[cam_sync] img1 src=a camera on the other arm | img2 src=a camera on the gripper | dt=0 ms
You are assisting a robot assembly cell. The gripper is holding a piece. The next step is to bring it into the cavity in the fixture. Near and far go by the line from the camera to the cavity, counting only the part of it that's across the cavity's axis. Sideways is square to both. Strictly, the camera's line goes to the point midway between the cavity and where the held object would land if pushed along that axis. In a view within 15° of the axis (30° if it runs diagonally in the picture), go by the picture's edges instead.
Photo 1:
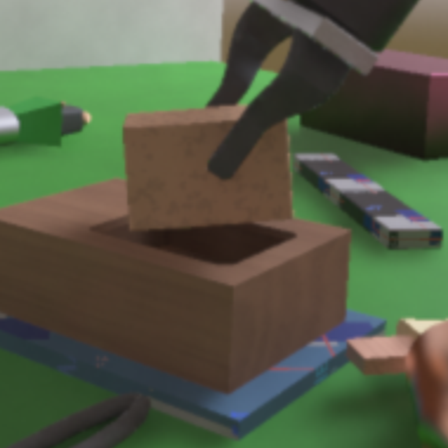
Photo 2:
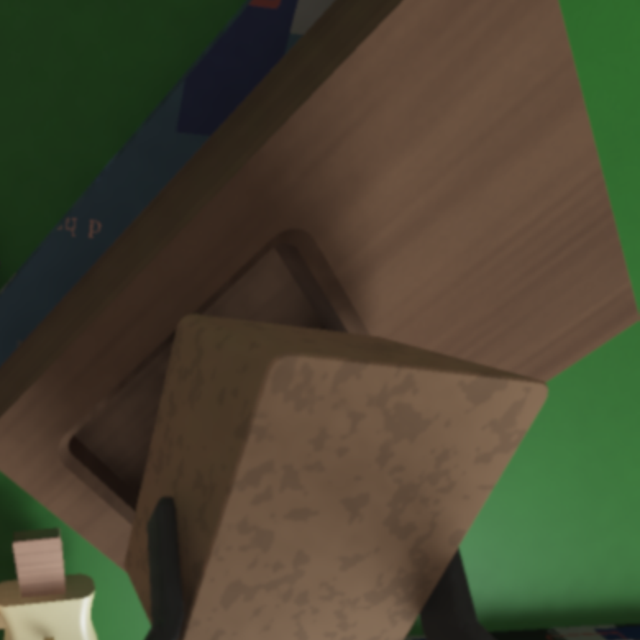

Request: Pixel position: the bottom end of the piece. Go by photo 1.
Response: [209, 211]
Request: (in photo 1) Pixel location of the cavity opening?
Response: [193, 231]
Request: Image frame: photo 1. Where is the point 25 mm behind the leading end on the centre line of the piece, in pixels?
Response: [203, 129]
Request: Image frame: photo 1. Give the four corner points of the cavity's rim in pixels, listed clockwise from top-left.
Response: [92, 228], [167, 204], [294, 234], [225, 264]
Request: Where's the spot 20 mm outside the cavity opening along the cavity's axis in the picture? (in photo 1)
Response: [196, 166]
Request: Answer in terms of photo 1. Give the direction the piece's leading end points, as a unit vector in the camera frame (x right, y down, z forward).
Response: [0.07, 0.99, 0.07]
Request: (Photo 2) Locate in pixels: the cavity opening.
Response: [227, 427]
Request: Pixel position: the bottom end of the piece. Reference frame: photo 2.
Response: [243, 465]
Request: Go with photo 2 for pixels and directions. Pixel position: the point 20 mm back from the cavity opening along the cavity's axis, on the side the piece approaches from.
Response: [269, 482]
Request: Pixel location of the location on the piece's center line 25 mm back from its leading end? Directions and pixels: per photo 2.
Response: [320, 532]
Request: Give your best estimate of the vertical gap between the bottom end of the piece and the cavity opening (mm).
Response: 6 mm
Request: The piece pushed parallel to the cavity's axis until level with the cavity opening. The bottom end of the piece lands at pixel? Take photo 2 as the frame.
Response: [233, 451]
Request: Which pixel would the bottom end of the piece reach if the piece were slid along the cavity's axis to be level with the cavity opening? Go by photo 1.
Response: [208, 229]
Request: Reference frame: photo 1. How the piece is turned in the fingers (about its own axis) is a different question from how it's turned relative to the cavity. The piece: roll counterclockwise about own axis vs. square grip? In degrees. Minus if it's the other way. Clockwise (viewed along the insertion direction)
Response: -5
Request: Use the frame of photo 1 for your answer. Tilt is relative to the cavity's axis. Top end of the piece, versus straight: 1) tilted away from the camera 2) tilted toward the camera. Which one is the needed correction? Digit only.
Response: 2
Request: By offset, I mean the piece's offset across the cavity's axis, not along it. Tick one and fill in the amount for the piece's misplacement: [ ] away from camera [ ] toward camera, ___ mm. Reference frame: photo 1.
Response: Away from camera, 3 mm
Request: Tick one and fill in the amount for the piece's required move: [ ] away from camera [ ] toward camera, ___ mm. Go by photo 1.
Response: Toward camera, 3 mm
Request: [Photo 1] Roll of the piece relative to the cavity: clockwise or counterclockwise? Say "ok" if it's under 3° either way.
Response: Counterclockwise
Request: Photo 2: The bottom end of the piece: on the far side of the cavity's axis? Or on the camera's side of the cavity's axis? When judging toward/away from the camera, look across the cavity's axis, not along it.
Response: Far side
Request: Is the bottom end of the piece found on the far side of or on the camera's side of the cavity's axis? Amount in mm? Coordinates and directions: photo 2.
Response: Far side, 5 mm
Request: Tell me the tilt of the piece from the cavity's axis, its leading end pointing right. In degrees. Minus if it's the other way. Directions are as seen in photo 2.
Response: -7
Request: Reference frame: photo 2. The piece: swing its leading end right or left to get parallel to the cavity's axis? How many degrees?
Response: Right, 7°
